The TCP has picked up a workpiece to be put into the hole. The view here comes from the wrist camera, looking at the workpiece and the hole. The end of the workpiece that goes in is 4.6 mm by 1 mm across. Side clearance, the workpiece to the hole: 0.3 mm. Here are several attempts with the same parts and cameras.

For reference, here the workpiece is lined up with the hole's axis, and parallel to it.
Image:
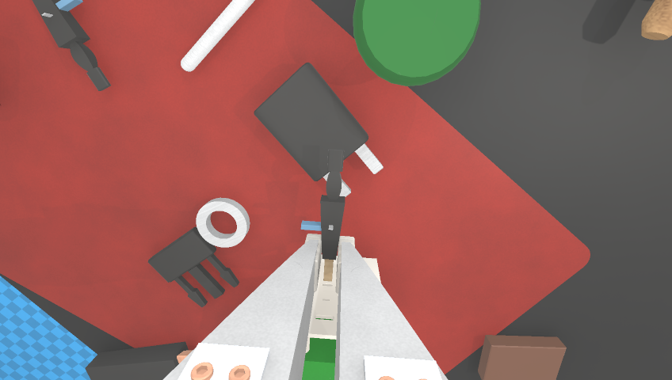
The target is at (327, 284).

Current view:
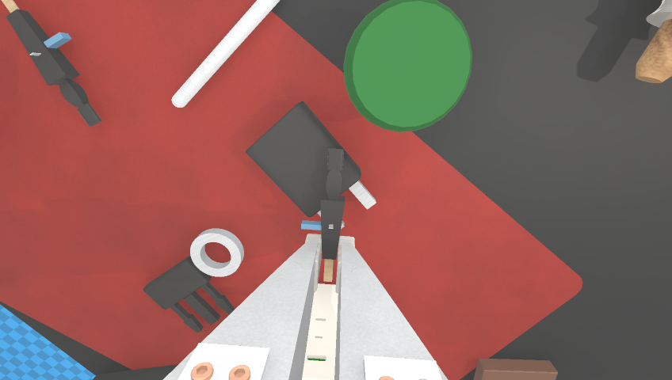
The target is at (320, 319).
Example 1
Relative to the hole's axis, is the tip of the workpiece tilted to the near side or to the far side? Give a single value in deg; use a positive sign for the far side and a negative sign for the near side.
-3
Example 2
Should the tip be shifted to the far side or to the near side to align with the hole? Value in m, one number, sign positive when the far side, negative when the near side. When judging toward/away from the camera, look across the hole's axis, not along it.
-0.0050
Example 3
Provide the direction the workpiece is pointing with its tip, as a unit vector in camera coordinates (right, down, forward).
[-0.06, 0.95, 0.30]
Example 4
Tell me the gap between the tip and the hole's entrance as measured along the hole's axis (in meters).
0.0209 m

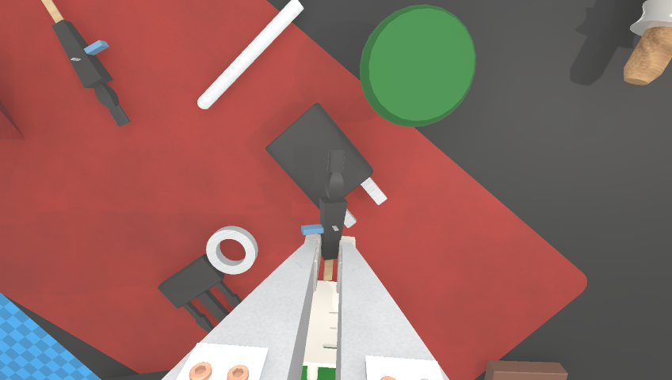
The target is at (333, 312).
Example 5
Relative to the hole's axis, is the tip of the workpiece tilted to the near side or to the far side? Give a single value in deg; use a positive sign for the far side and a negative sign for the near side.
4
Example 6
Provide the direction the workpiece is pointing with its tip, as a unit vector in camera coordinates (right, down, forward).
[-0.07, 0.93, 0.35]
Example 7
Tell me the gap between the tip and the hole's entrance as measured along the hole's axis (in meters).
0.0198 m

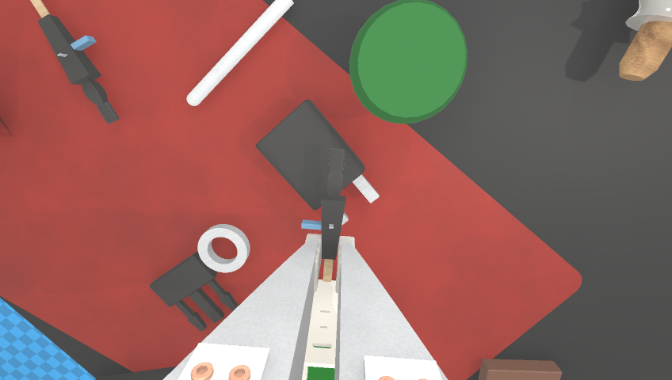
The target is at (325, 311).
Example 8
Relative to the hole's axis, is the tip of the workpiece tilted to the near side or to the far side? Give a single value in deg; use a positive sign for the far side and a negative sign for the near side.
0
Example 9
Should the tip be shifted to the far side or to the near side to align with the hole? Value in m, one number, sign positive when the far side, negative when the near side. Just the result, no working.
-0.0001
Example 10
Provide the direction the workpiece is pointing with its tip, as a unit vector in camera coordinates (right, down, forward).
[-0.08, 0.95, 0.29]
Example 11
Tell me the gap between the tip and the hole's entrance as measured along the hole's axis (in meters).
0.0187 m

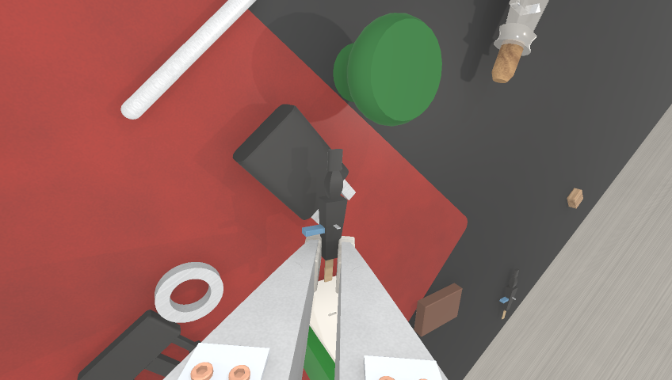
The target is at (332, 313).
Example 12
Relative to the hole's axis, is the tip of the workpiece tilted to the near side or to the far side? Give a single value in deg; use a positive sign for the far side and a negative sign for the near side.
0
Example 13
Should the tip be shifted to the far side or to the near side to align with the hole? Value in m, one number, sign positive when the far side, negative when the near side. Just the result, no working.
0.0006
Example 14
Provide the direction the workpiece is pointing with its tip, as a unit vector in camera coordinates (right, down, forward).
[-0.06, 0.95, 0.32]
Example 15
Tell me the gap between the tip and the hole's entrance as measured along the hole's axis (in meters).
0.0215 m

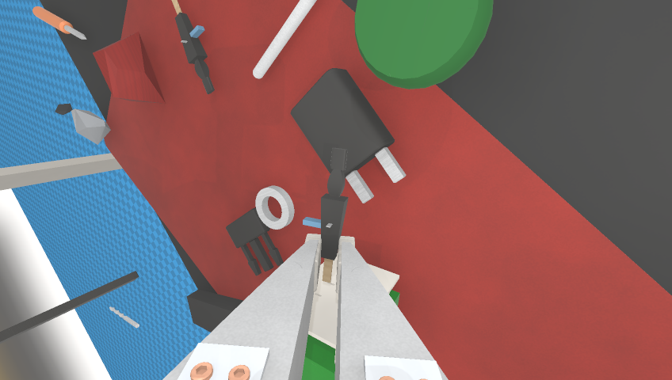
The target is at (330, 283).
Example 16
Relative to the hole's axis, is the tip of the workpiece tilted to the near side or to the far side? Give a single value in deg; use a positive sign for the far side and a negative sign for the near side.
-3
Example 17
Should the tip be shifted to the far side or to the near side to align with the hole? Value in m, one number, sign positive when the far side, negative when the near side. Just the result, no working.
0.0042
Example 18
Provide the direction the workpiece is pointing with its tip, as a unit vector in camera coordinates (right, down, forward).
[-0.10, 0.96, 0.27]
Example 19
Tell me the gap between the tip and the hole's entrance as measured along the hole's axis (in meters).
0.0040 m

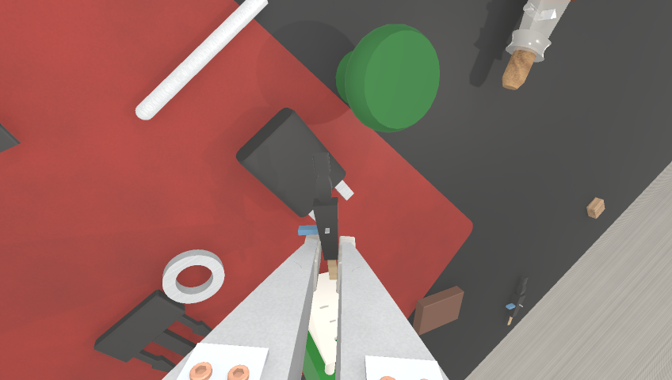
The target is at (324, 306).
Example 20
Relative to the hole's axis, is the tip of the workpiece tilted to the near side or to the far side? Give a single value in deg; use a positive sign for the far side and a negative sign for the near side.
4
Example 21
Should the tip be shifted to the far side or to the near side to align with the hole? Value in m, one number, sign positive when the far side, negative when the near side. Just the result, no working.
0.0073
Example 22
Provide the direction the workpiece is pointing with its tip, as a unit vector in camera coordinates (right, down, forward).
[0.08, 0.91, 0.42]
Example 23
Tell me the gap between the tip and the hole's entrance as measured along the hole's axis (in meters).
0.0253 m

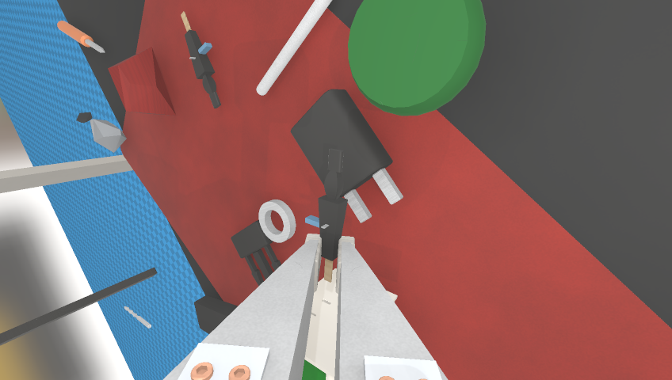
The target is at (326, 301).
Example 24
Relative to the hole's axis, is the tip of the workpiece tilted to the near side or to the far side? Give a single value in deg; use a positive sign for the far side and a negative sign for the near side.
0
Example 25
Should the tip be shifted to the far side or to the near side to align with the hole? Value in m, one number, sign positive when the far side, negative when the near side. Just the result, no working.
0.0002
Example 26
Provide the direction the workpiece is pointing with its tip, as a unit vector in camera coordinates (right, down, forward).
[-0.06, 0.94, 0.33]
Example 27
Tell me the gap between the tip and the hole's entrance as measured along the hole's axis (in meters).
0.0137 m
